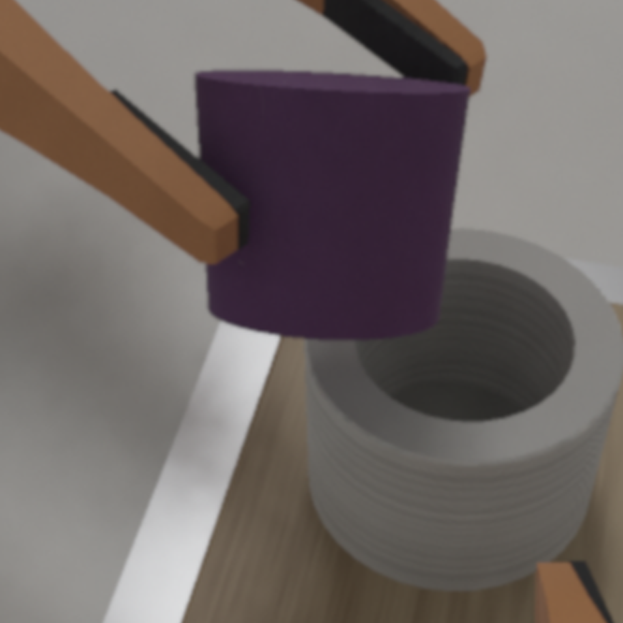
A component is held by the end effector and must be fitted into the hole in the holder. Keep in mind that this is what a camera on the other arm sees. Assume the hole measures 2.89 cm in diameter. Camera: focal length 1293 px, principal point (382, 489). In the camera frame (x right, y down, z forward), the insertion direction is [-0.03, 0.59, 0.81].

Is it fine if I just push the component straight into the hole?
No. Tilt the component's back end 32.7° toward the camera, pivoting on its bottom. Shift the component 17.4 mm right and 10.8 mm away from the camera. Then slide it straight in.
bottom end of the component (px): (324, 311)
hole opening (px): (464, 336)
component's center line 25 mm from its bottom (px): (332, 87)
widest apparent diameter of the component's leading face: 231 px
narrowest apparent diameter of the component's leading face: 53 px
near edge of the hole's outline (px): (463, 421)
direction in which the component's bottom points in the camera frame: [-0.05, 0.93, 0.36]
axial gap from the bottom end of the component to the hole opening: 14.6 mm
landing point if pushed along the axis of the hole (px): (325, 392)
